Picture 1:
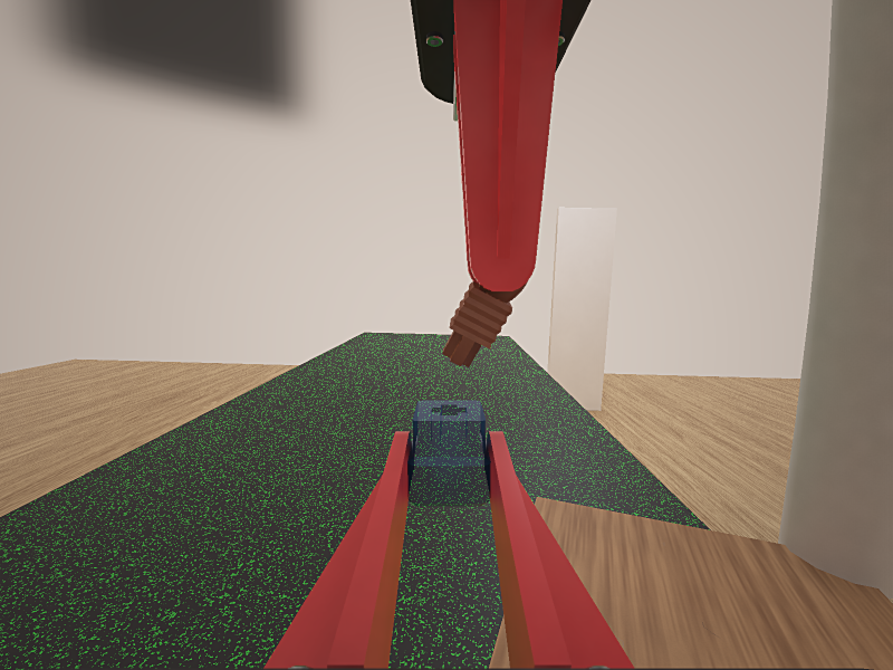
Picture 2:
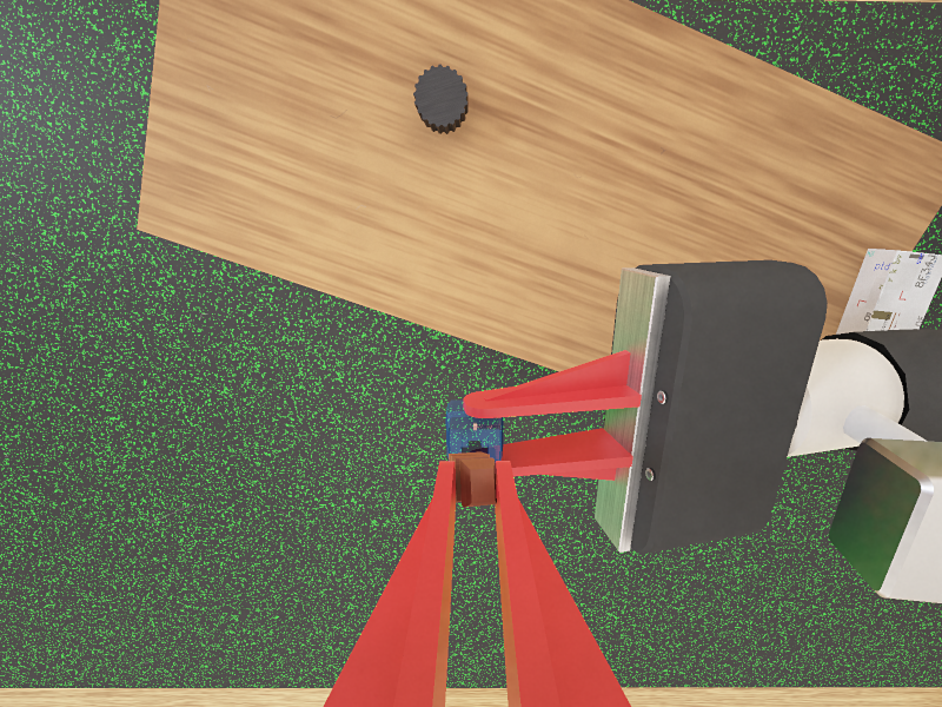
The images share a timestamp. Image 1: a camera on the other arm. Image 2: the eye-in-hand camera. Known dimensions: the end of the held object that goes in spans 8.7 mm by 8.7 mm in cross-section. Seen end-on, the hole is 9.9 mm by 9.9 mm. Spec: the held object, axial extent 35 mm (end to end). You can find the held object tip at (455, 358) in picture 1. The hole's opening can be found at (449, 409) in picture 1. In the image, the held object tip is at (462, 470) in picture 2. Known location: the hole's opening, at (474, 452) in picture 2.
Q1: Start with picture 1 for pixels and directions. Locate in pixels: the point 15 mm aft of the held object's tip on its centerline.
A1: (480, 314)
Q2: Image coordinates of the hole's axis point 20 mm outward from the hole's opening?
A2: (449, 340)
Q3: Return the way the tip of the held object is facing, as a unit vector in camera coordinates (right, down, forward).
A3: [-0.46, 0.84, 0.29]
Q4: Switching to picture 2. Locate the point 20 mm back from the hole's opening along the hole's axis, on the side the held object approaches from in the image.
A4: (475, 486)
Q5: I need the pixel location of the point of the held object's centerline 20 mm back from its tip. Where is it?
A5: (472, 477)
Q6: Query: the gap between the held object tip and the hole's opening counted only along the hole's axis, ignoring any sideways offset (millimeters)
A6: 14.0
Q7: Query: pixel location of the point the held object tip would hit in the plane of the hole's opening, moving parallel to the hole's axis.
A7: (463, 448)
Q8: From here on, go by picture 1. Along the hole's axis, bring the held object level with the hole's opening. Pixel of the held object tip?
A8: (455, 405)
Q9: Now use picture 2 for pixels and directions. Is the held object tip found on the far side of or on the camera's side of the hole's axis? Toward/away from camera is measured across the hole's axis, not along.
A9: camera's side
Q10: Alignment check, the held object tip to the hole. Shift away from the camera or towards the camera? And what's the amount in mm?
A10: 1.7 mm away
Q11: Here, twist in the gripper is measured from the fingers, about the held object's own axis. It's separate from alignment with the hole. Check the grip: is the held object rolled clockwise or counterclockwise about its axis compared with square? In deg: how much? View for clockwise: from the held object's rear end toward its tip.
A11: 2° counterclockwise
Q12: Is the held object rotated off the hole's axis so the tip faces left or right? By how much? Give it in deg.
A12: 9° left
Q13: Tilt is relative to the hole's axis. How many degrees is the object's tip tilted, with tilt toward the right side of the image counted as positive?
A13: -9°
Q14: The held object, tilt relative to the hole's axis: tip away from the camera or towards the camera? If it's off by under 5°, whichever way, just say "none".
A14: away
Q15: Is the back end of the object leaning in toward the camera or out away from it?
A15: toward
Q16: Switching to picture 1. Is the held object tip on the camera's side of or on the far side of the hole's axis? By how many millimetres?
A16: 4.2 mm to the far side
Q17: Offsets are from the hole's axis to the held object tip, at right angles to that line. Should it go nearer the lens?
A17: Yes
